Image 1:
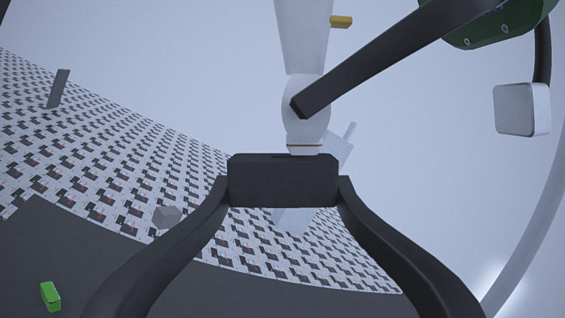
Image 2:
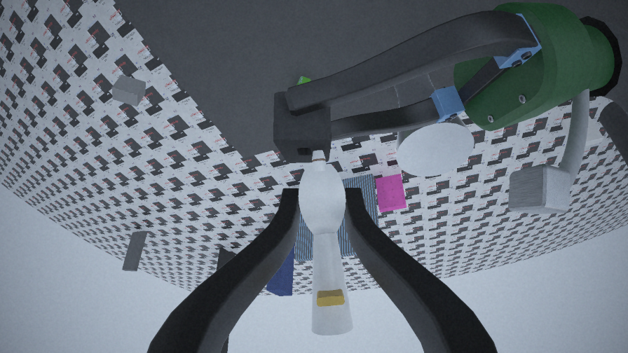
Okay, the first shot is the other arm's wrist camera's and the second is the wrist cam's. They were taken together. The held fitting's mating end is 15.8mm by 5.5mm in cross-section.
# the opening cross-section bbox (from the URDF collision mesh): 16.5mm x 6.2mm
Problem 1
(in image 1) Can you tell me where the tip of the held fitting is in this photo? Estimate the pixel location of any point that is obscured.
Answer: (304, 154)
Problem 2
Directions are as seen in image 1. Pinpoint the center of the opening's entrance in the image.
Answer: (288, 156)
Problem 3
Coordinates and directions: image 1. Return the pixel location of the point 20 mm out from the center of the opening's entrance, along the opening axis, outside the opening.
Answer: (288, 113)
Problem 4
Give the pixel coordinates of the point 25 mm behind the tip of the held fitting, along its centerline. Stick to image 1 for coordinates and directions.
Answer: (304, 96)
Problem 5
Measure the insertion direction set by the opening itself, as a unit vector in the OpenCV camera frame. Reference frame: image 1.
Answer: [0.00, 0.98, 0.18]
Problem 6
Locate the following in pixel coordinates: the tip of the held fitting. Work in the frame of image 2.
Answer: (318, 153)
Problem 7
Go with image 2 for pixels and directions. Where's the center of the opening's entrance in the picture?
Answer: (304, 152)
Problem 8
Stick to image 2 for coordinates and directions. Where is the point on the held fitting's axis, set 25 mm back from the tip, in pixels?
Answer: (323, 211)
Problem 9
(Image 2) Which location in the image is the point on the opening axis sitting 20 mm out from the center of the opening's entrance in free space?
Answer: (305, 195)
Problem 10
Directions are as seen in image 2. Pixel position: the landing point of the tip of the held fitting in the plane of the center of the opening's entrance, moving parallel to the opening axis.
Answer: (318, 148)
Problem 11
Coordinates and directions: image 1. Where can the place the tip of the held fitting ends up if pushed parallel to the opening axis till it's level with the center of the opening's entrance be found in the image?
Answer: (304, 159)
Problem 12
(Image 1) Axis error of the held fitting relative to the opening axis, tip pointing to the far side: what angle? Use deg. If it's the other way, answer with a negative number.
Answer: 4
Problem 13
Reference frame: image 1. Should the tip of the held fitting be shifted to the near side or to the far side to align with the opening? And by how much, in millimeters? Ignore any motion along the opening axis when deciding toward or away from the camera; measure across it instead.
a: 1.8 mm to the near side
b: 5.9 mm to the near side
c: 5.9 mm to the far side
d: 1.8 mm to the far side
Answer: c
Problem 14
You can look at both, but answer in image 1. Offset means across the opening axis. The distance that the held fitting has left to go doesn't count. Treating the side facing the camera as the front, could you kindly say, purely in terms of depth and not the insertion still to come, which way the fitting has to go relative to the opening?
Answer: Toward the back
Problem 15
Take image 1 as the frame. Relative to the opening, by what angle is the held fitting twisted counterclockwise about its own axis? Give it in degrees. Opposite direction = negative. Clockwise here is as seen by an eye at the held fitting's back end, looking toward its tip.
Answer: 0
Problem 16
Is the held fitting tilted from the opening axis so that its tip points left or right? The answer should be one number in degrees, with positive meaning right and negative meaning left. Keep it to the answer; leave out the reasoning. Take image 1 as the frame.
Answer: 0
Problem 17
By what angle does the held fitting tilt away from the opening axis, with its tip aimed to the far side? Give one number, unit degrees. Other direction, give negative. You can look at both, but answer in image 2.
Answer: 0
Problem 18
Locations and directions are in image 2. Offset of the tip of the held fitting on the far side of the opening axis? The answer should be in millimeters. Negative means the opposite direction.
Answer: -7.0
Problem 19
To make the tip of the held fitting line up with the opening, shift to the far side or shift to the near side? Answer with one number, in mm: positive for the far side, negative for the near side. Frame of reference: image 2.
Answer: 7.0
